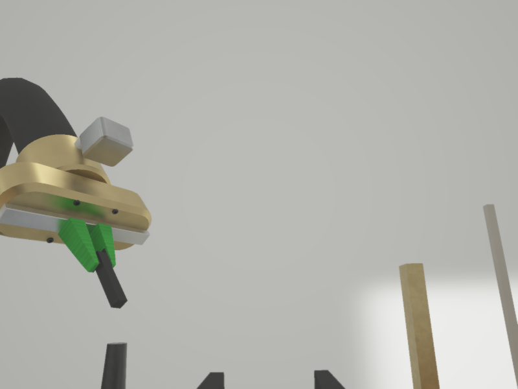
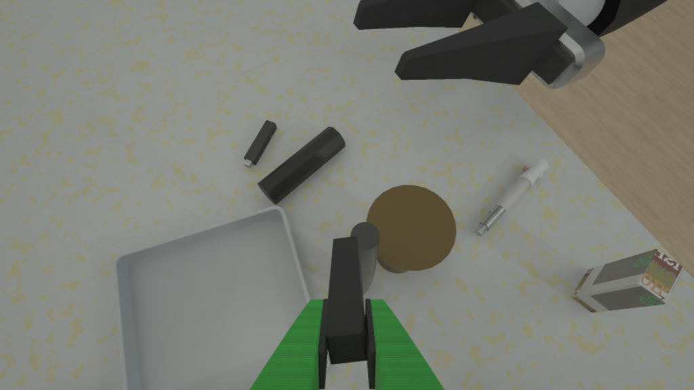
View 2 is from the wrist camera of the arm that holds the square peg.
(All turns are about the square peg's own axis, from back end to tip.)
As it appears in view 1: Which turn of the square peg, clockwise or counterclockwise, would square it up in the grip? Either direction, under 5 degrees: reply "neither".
counterclockwise
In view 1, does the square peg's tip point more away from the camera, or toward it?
toward
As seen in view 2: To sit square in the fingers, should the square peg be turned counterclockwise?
no
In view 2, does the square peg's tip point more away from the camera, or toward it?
away
